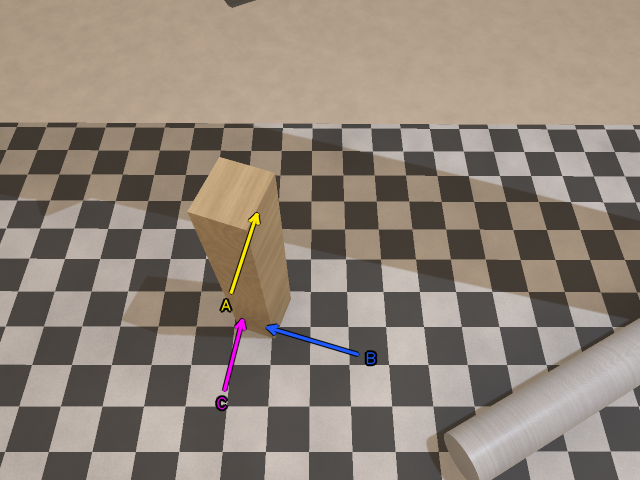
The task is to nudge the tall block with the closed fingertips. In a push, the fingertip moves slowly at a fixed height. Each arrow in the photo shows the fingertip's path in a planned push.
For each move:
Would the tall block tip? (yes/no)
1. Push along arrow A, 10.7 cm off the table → yes
